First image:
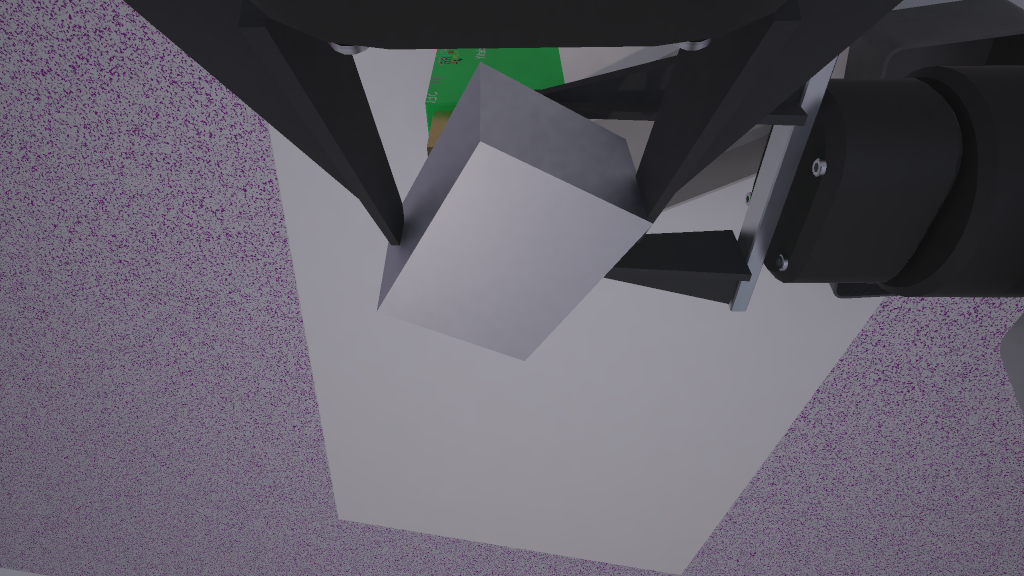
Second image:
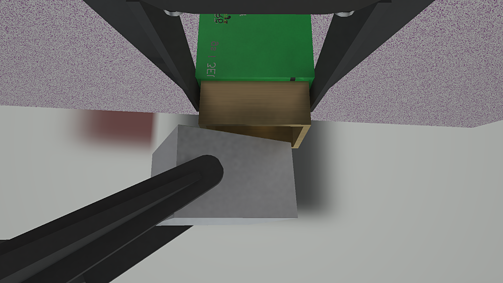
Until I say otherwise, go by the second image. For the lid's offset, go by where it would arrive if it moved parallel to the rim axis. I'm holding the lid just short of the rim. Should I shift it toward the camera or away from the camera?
I should shift it away from the camera.
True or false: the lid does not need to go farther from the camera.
False
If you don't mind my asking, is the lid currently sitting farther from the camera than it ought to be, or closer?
closer
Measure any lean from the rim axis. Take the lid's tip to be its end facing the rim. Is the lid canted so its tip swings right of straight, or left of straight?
Left
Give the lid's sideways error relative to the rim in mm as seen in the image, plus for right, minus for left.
-16.6 mm
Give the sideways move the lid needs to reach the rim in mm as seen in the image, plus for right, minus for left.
+16.6 mm
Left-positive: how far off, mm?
16.6 mm
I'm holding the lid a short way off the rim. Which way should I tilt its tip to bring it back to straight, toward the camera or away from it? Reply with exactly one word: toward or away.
toward
